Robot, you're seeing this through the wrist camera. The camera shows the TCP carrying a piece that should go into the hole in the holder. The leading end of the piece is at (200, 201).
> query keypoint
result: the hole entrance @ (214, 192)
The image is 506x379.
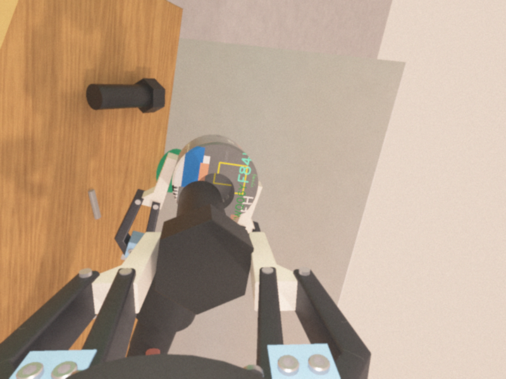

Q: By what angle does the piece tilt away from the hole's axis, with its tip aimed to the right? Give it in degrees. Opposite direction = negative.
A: 0
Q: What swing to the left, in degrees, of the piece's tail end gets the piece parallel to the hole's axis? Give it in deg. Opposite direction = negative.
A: 0
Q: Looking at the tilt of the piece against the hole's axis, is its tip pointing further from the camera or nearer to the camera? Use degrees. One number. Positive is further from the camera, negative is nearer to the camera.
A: 0
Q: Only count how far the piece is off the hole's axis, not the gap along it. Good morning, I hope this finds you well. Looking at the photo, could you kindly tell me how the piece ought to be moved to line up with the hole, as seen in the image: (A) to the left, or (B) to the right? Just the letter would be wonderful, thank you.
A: B
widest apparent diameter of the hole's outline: 40 px
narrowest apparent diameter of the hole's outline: 38 px
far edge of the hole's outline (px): (217, 211)
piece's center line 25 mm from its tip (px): (201, 212)
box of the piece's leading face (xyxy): [178, 180, 221, 220]
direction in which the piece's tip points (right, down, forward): [-0.17, -0.27, 0.95]
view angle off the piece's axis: 18°
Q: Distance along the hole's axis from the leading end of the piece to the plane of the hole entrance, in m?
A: Unclear from this far: about 0.0140 to 0.0420 m. A closer look would settle it.
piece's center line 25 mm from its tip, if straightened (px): (201, 212)
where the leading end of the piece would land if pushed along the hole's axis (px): (199, 193)
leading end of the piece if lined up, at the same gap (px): (216, 200)
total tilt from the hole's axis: 0°
